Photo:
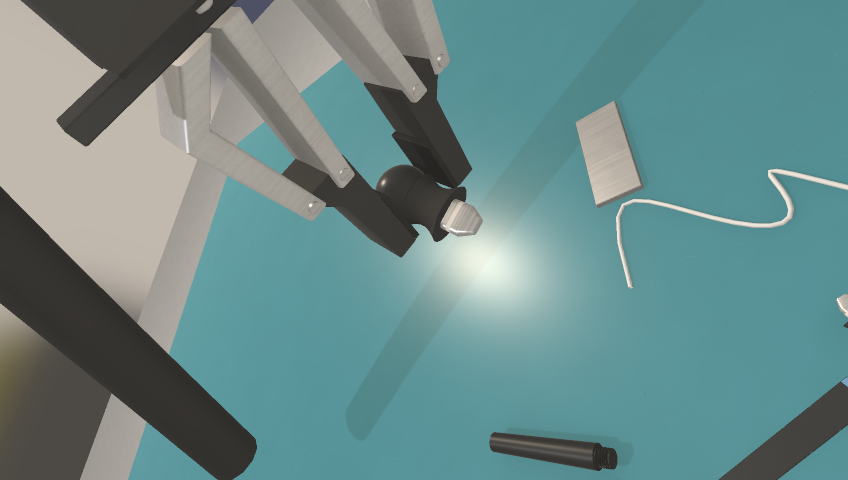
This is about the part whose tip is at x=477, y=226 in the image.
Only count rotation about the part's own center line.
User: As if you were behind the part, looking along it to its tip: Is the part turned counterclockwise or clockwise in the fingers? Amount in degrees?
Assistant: clockwise, 14.4°
